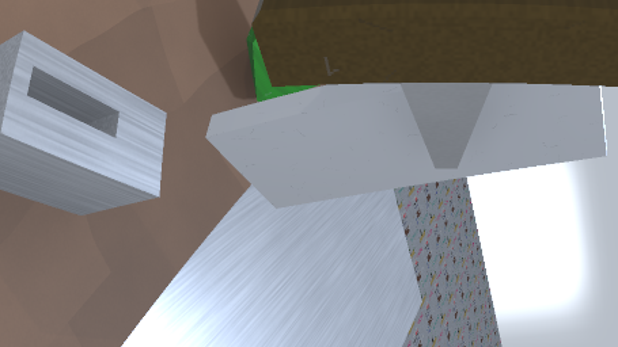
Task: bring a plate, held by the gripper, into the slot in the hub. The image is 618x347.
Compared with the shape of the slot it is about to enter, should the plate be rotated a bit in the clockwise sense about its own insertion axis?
No
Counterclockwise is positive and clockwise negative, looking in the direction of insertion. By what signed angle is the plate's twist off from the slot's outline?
-16°
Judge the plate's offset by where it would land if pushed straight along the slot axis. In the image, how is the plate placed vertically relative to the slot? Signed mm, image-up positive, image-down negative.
-24.5 mm
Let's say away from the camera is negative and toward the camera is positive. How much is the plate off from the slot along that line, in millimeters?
-3.6 mm
